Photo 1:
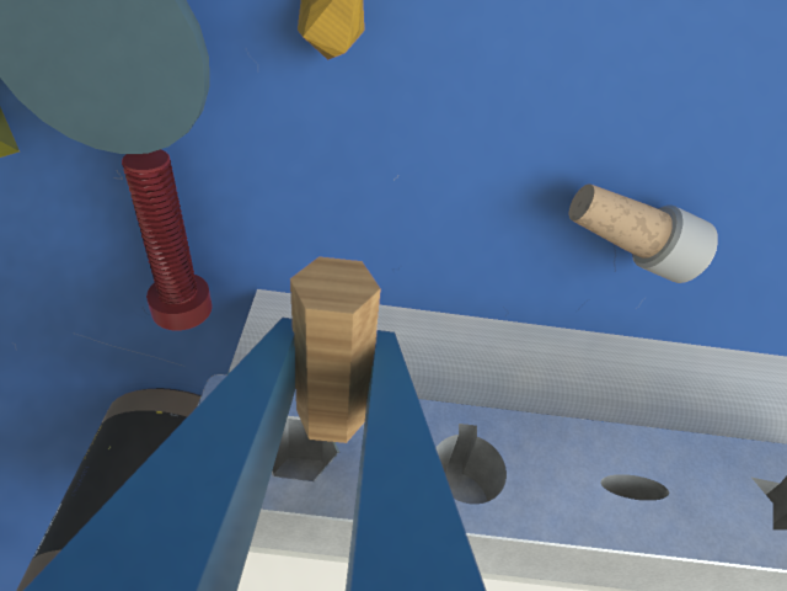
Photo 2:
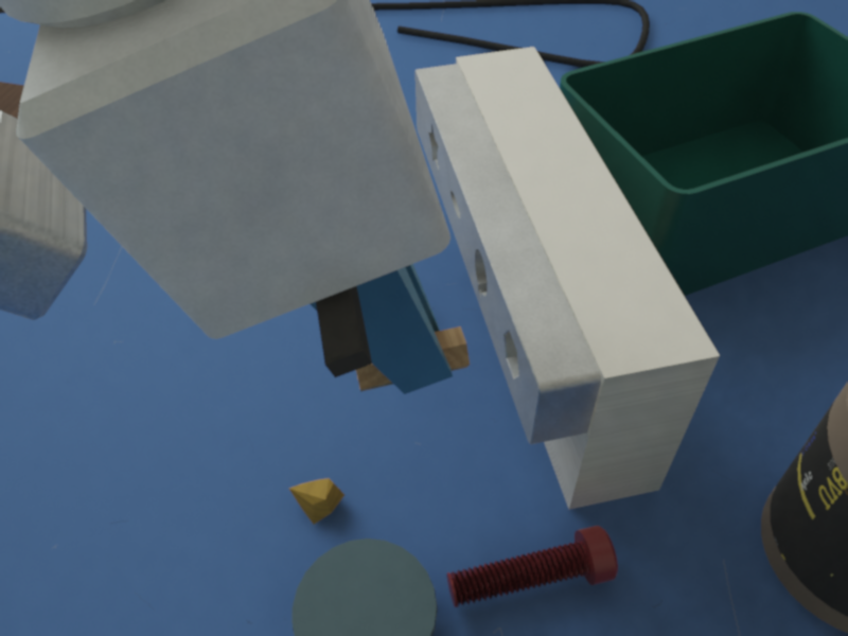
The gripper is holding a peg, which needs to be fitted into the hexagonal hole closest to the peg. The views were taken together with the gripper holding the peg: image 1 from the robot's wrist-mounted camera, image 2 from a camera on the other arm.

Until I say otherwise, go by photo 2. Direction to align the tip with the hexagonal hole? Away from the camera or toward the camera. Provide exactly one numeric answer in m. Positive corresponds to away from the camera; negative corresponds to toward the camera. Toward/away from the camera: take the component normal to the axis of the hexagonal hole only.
-0.004
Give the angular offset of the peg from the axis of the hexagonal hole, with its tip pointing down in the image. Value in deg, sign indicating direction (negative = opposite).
-2.2
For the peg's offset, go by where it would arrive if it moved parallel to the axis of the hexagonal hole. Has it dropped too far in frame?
No
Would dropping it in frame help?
Yes
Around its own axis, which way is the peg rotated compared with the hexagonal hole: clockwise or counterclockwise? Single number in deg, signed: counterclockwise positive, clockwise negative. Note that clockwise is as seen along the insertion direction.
0.0
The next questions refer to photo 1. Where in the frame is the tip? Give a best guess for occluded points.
(332, 414)
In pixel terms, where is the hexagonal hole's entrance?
(300, 447)
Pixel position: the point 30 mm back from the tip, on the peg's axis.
(334, 311)
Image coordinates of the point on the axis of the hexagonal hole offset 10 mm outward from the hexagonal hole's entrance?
(300, 422)
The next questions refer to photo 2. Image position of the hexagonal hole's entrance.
(511, 354)
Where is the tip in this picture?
(463, 347)
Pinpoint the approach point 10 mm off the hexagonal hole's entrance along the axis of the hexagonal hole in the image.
(481, 360)
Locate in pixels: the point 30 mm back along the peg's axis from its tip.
(375, 367)
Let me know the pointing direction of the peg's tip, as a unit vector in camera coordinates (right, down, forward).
[0.97, -0.21, 0.12]
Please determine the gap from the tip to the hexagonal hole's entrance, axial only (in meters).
0.014 m
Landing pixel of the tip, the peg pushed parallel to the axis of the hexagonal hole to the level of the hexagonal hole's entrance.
(505, 339)
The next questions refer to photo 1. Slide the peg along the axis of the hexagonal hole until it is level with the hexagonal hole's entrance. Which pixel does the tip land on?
(330, 449)
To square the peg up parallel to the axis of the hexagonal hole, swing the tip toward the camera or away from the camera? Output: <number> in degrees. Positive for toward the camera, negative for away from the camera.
-1.7
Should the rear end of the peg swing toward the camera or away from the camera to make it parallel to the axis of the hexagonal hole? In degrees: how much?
Toward, 1.7°
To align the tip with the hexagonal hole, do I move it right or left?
Left
